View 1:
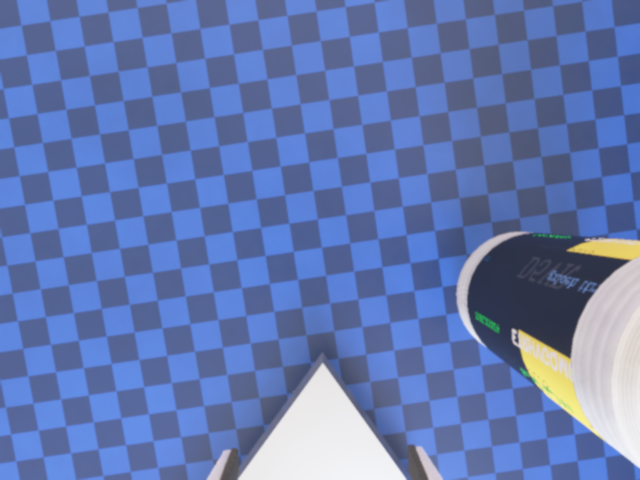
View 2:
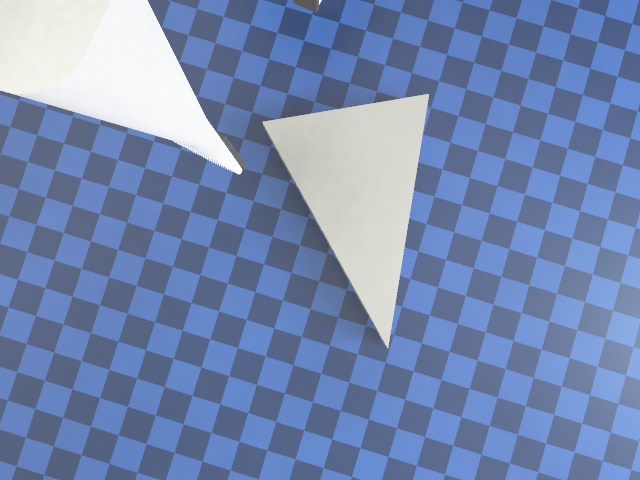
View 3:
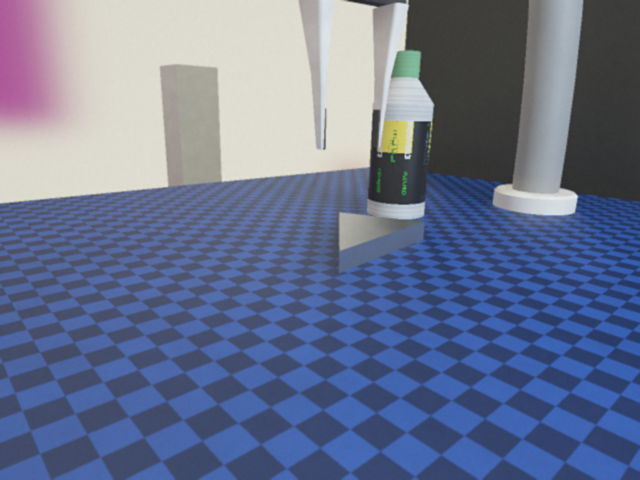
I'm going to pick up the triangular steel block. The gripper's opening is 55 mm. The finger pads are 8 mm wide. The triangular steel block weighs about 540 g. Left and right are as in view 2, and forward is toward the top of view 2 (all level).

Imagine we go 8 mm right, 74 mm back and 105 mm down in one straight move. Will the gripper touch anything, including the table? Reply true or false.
true
